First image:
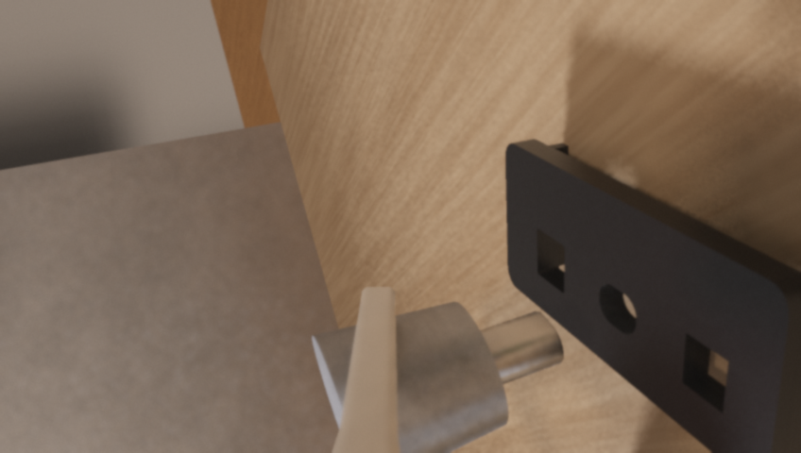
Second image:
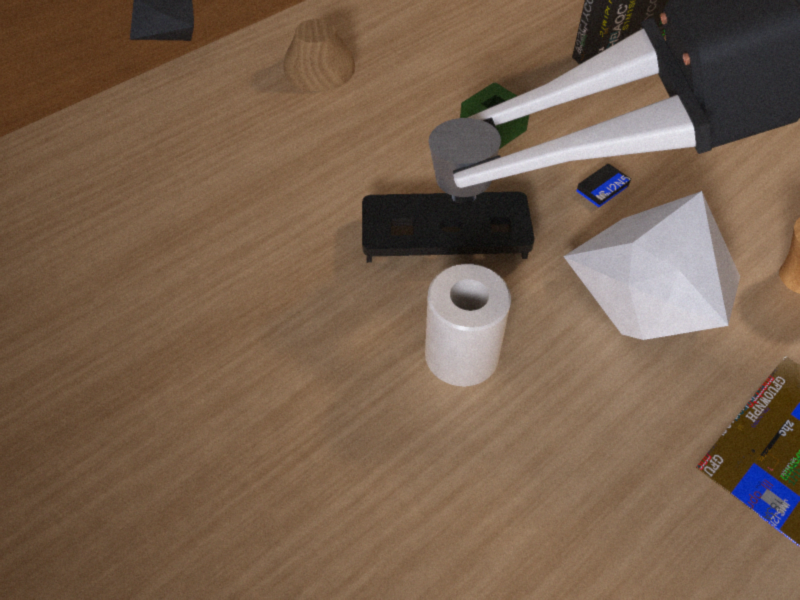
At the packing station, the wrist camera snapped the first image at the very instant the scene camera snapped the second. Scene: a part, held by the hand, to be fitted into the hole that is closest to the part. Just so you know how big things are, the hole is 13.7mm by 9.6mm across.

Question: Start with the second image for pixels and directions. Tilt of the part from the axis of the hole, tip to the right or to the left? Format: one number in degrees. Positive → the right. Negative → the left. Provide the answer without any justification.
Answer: 3
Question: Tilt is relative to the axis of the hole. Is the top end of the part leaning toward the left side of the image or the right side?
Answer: Left side
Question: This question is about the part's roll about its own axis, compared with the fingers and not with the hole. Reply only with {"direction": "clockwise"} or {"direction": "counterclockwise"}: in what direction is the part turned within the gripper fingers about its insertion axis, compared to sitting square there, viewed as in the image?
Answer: {"direction": "clockwise"}
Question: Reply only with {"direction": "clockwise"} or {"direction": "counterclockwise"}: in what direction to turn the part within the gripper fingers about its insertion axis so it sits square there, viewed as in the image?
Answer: {"direction": "counterclockwise"}
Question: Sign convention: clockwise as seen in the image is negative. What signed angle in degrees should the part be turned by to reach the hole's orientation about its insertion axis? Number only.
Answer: 5
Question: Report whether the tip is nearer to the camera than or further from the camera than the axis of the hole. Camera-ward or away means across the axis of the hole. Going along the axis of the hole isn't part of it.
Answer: further
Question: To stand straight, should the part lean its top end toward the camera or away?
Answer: away
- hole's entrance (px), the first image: (617, 309)
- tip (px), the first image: (549, 336)
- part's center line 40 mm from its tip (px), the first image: (365, 402)
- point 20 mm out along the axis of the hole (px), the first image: (537, 331)
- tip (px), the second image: (463, 197)
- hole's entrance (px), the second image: (451, 225)
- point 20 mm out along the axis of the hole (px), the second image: (453, 200)
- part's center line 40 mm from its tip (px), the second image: (464, 147)
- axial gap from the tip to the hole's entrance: 0.0204 m
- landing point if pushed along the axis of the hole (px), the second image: (461, 222)
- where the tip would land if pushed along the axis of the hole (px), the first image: (633, 312)
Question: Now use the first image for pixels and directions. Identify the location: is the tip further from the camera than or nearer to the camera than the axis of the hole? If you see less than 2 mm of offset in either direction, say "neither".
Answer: nearer
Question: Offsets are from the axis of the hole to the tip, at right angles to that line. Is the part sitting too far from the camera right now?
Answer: No
